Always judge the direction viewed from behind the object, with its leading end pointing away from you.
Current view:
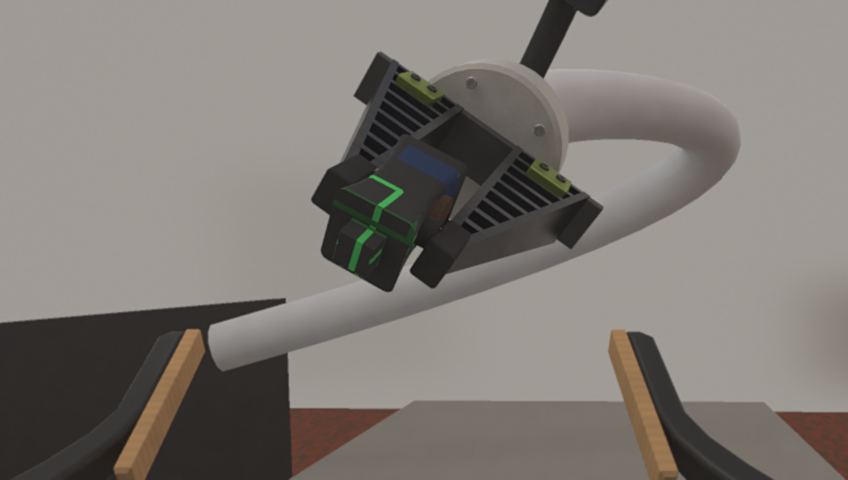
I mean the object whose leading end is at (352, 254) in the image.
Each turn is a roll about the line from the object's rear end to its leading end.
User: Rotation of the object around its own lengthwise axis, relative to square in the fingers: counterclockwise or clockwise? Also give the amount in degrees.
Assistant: clockwise, 9 degrees
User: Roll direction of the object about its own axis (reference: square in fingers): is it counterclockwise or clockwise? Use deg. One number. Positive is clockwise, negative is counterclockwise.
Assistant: 9
